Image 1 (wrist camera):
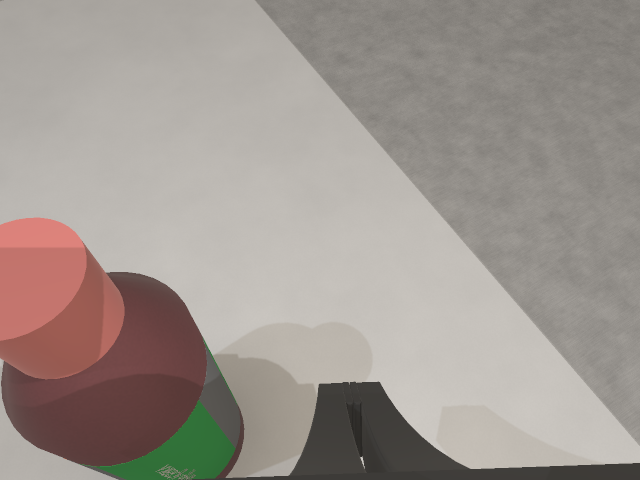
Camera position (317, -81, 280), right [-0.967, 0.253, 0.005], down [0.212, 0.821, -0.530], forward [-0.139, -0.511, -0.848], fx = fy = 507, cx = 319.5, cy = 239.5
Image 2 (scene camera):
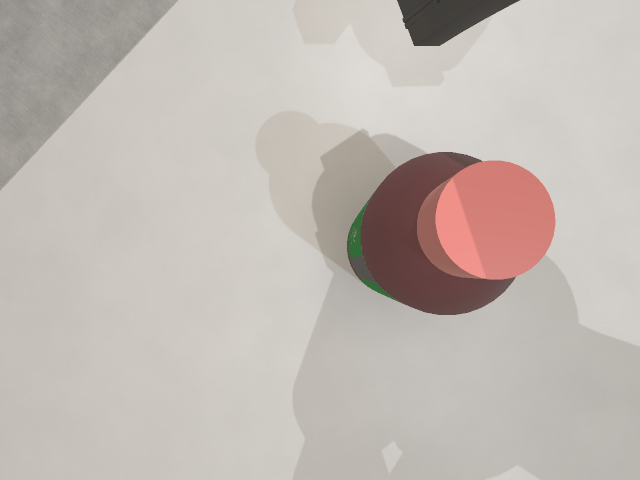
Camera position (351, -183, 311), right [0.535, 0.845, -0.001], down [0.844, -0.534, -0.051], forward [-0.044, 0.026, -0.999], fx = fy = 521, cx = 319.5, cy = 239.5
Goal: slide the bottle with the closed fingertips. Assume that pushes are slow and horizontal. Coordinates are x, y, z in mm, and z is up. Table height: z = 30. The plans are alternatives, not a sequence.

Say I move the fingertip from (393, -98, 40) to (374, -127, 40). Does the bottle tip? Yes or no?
No

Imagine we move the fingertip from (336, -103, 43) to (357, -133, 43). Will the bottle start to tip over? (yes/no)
no

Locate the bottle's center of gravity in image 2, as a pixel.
(419, 240)
